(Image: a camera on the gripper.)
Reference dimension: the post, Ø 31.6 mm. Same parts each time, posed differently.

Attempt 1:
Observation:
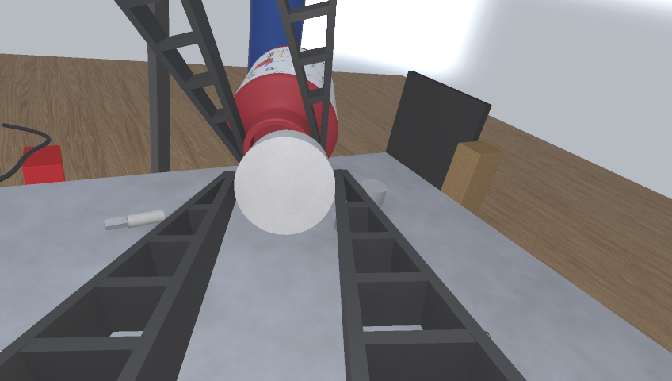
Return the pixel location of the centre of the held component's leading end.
[287, 173]
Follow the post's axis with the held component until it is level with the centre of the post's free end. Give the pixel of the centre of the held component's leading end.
[290, 153]
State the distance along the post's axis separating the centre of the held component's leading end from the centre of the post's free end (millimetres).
19.4 mm

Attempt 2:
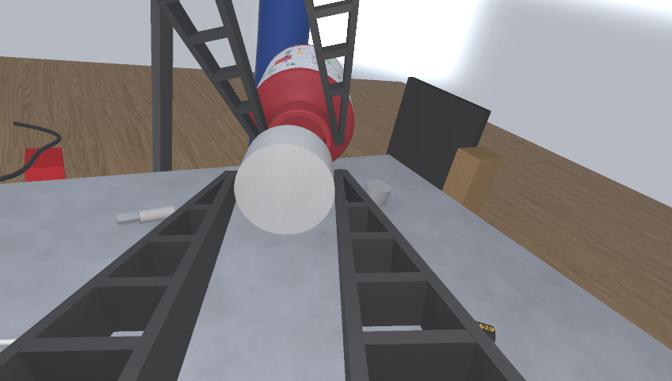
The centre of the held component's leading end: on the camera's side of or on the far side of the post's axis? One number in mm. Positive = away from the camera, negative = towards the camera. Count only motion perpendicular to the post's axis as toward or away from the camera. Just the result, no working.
-0.8
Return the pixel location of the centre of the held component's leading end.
[289, 167]
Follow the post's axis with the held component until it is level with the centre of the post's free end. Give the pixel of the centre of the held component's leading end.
[293, 139]
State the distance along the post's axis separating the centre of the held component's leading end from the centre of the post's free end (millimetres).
29.4 mm

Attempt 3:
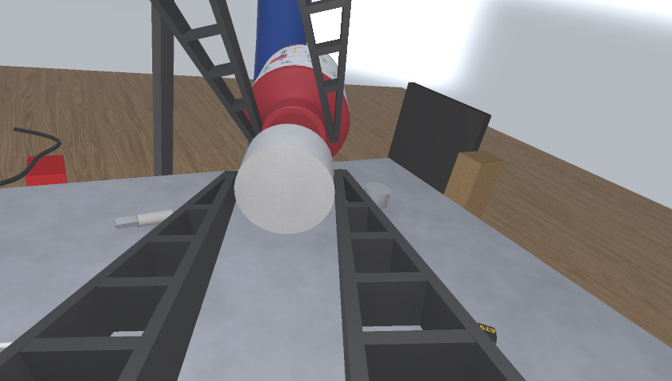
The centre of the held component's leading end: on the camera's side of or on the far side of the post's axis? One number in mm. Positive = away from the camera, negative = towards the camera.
0.0
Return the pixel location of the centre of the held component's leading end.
[289, 165]
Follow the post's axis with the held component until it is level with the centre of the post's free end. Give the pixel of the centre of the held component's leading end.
[293, 138]
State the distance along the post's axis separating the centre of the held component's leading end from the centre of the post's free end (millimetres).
29.4 mm

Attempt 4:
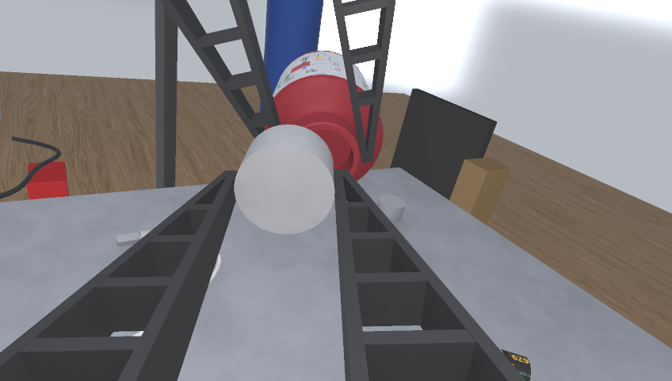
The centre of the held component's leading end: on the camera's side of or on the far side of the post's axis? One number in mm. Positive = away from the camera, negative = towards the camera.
3.7
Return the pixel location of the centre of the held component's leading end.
[289, 166]
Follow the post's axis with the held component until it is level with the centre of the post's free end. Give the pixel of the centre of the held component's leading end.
[290, 164]
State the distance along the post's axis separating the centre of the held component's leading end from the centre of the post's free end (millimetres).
2.3 mm

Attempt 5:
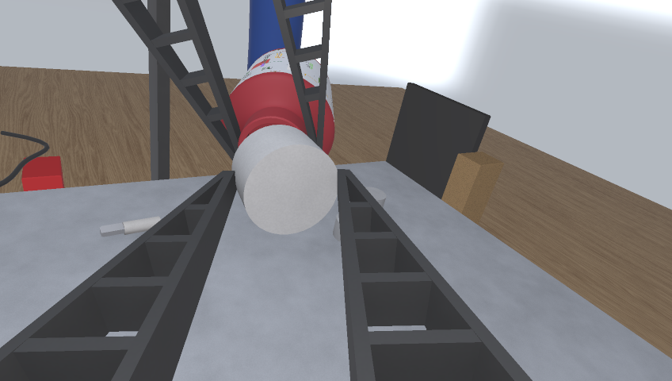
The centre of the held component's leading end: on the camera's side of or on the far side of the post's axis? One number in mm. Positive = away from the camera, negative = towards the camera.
-1.1
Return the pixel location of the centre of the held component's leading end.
[276, 166]
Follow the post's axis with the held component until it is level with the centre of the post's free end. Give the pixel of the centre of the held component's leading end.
[280, 149]
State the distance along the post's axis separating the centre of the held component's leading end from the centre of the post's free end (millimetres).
17.7 mm
